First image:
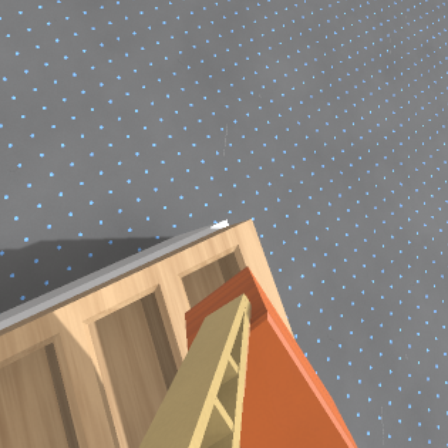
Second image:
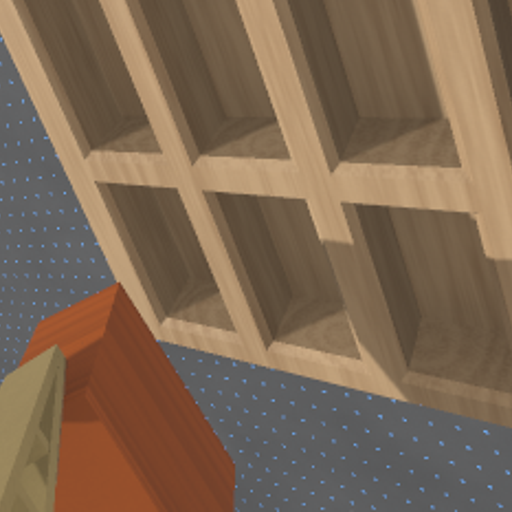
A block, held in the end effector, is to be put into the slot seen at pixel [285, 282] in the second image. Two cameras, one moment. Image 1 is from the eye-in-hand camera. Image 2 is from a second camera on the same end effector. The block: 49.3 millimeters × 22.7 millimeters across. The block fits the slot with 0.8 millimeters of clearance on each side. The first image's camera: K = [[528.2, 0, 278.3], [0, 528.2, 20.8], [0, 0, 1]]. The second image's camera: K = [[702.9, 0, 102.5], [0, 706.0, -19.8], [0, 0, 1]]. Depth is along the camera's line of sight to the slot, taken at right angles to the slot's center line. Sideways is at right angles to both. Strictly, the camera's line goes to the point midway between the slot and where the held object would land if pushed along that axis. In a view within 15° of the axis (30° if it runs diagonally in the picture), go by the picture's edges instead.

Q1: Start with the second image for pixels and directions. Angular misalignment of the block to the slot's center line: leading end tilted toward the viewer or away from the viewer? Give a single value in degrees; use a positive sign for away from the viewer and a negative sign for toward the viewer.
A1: 27

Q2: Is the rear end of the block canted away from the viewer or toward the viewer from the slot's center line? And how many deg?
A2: toward, 27°

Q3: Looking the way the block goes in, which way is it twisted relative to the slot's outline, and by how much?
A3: Counterclockwise, 16°

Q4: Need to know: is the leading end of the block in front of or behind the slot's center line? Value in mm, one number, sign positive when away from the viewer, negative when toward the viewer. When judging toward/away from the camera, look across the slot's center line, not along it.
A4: 13.2

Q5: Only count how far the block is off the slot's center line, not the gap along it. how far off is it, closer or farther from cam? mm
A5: farther, 13.2 mm
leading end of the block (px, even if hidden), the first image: x=259, y=354
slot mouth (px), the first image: x=146, y=385
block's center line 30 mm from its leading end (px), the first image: x=279, y=414
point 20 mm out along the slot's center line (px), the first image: x=168, y=391
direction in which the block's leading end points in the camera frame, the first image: [-0.21, 0.11, 0.97]
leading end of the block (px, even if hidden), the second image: x=136, y=388
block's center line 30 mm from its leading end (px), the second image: x=112, y=499
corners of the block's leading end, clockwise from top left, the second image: x=45, y=320, x=119, y=284, x=229, y=458, x=152, y=489
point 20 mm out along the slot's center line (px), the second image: x=256, y=348
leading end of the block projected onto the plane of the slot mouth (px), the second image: x=204, y=267
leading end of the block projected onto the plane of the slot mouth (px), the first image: x=206, y=350

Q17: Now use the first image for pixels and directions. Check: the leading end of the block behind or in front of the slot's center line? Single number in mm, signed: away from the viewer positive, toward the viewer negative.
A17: 19.8

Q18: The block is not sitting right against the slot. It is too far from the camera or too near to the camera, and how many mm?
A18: Too far from the camera, by 19.8 mm.

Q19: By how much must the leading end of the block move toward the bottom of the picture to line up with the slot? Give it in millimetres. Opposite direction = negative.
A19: 12.7

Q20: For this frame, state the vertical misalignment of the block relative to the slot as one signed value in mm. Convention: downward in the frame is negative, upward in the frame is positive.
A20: +12.7 mm
